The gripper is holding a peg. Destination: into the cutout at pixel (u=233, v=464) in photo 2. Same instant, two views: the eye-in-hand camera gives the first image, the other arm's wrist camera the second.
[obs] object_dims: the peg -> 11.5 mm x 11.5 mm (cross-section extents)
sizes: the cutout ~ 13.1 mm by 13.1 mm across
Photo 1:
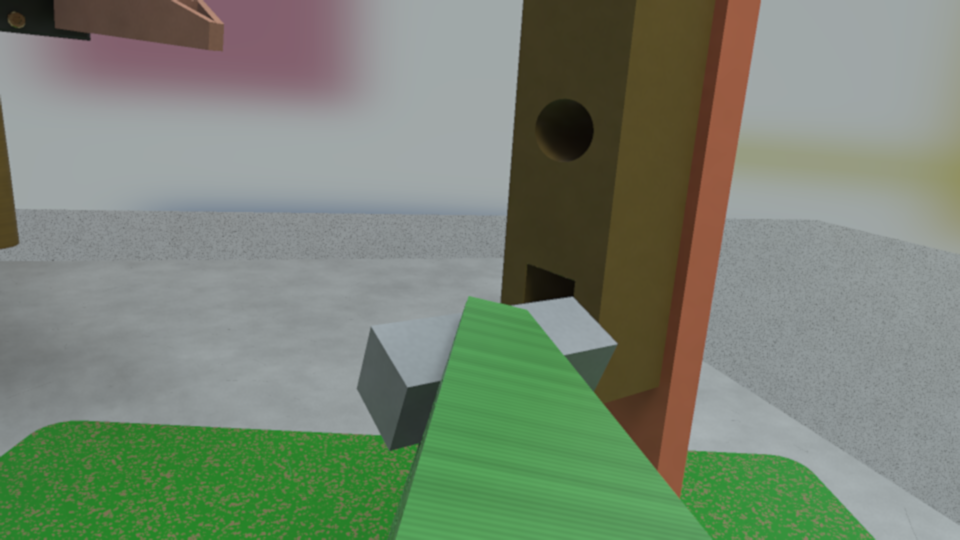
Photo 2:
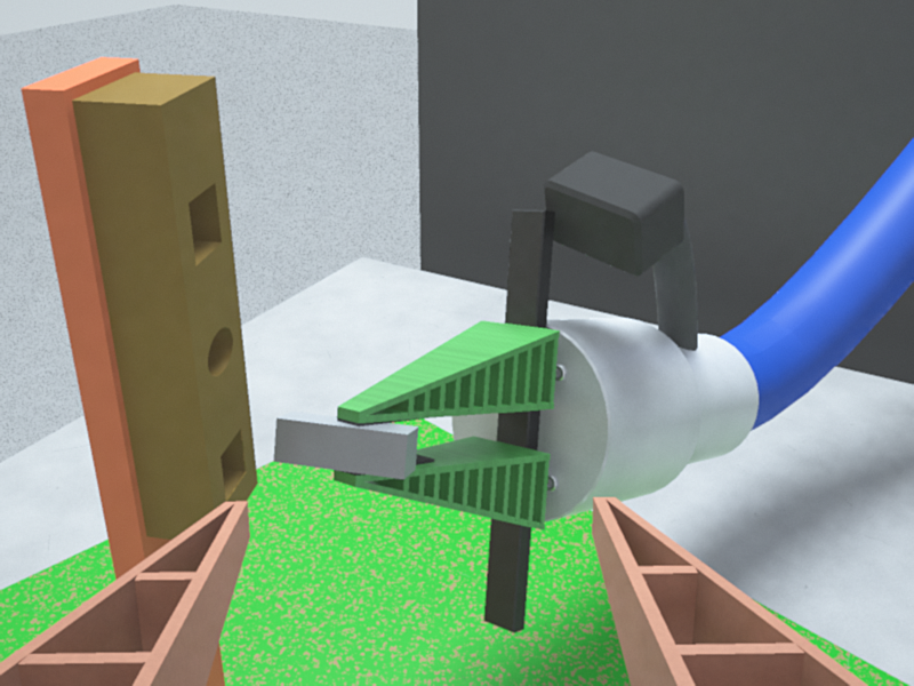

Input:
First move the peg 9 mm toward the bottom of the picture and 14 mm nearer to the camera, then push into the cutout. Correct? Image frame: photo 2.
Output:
Not yet. Turn the peg 21.6° anticlockwise, as seen from its tail end. Then make that move, and push it straight in.
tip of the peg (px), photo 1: (581, 347)
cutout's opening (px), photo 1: (546, 306)
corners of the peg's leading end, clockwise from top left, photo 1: (572, 297), (617, 344), (590, 398), (549, 350)
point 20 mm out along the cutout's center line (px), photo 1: (456, 321)
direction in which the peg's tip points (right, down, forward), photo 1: [0.83, -0.09, 0.55]
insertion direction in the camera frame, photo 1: [0.81, -0.10, 0.58]
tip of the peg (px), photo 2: (283, 436)
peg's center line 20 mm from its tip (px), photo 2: (355, 445)
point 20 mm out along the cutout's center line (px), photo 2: (310, 473)
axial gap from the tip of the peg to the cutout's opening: 7 mm
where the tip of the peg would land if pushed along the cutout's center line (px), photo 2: (258, 433)
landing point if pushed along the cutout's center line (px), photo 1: (611, 340)
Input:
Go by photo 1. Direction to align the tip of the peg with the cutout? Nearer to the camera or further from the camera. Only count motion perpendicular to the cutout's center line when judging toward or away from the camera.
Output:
further
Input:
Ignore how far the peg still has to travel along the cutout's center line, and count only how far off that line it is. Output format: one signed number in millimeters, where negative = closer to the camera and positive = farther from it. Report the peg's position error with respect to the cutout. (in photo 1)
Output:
-14
